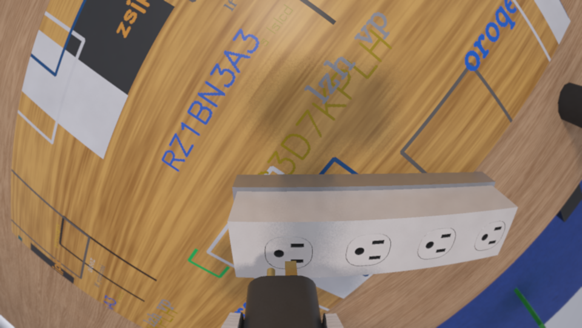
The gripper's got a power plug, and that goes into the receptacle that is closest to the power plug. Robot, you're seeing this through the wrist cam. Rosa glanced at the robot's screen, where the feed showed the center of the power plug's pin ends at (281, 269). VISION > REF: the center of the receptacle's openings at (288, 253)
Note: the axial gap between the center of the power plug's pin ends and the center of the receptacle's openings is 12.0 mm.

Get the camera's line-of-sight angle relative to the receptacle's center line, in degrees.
41°
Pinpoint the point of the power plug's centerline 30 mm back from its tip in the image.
(282, 310)
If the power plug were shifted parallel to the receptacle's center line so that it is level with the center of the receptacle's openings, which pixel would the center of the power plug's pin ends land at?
(281, 256)
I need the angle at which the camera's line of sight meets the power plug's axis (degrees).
44°
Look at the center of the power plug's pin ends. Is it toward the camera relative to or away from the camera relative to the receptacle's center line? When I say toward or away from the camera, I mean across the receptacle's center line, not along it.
away
